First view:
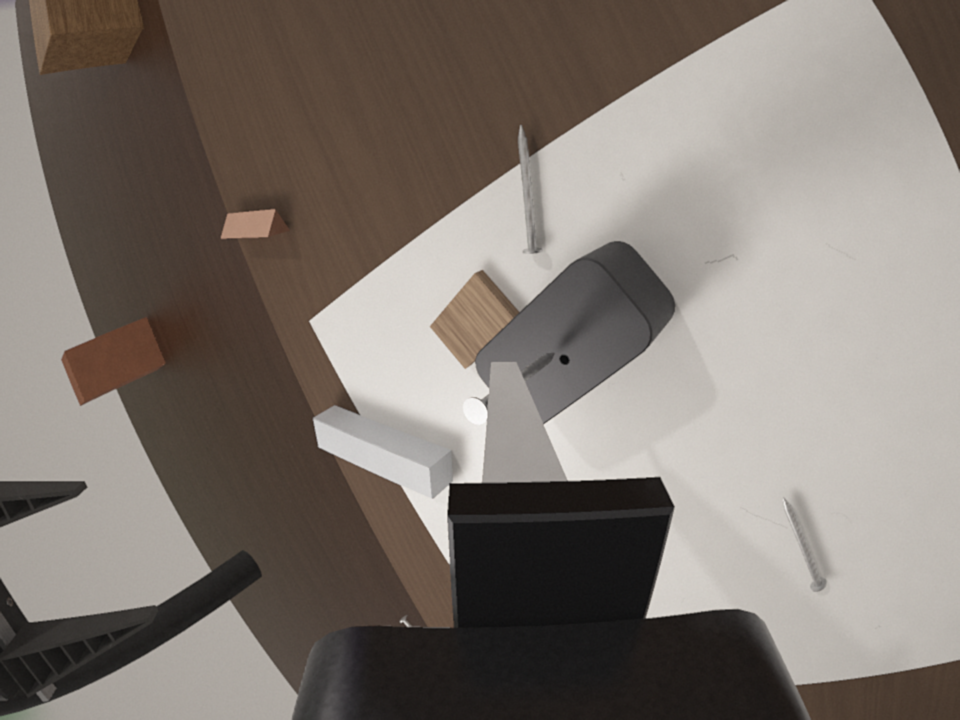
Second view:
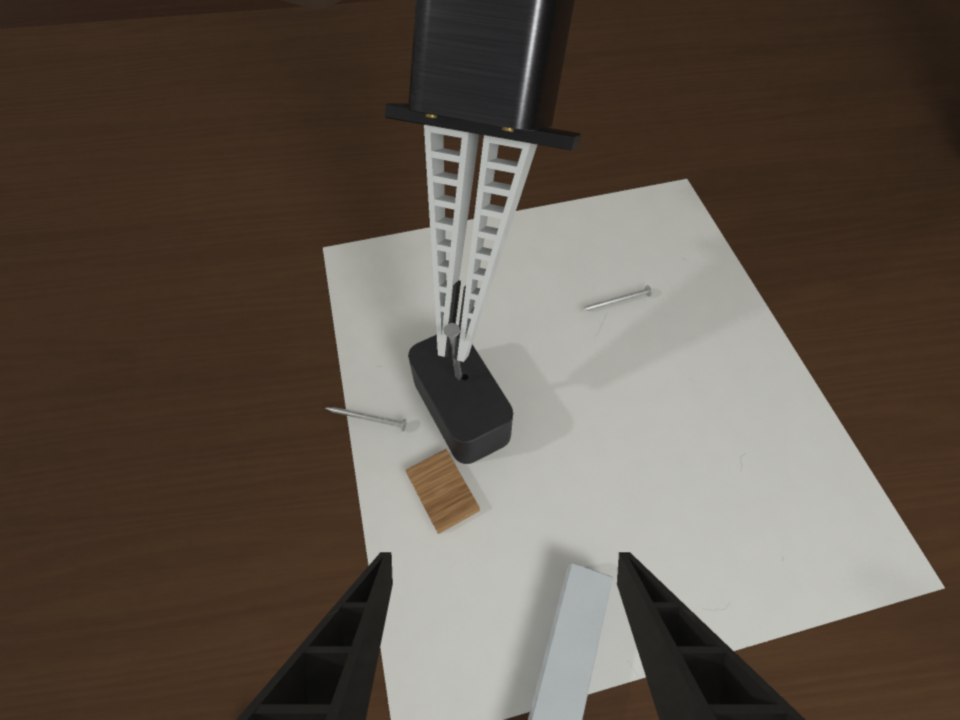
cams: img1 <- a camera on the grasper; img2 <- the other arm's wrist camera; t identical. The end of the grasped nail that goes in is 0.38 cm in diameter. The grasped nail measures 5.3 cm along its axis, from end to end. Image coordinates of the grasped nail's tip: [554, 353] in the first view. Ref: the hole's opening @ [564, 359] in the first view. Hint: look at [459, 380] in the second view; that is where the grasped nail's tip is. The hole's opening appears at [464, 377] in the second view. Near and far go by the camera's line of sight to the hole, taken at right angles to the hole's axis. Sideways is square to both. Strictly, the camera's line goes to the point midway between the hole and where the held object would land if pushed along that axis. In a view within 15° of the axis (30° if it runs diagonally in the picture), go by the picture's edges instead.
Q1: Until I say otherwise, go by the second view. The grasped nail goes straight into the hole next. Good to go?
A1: Not yet. Move the grasped nail 4 mm to the right and 2 mm away from the viewer. Then slide it straight in.
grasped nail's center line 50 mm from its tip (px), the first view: [479, 407]
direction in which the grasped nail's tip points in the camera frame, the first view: [0.55, -0.33, 0.77]
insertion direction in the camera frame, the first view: [0.55, -0.37, 0.75]
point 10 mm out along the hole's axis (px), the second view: [464, 368]
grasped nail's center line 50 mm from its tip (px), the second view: [452, 332]
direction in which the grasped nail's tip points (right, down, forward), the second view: [0.04, 0.52, 0.85]
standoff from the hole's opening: 1 mm
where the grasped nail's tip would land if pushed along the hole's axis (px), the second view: [459, 381]
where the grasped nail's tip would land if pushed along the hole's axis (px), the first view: [555, 351]
